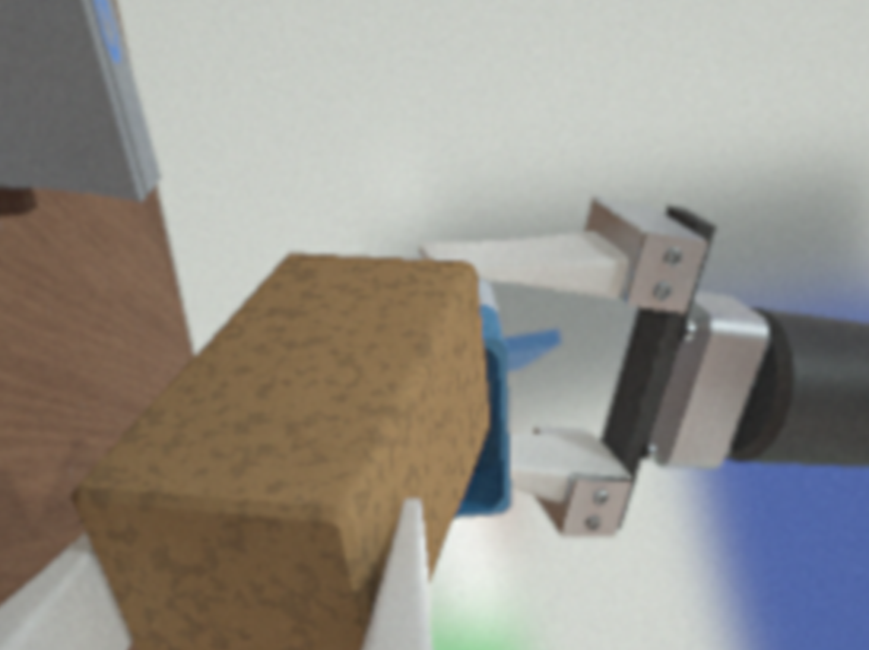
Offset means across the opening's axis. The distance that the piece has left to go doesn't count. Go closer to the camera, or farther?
Farther.
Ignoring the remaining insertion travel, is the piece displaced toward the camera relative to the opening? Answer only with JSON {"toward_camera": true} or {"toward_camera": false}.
{"toward_camera": true}
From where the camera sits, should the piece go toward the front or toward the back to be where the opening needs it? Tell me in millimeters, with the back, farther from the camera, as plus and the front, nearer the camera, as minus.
+25 mm
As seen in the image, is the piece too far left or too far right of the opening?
Too far left
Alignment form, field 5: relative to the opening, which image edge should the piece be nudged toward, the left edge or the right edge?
Right edge
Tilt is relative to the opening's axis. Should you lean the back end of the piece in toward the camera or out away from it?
toward
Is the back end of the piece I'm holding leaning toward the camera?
No.
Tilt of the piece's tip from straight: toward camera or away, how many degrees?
Toward, 6°
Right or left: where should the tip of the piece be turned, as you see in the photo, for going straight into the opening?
left
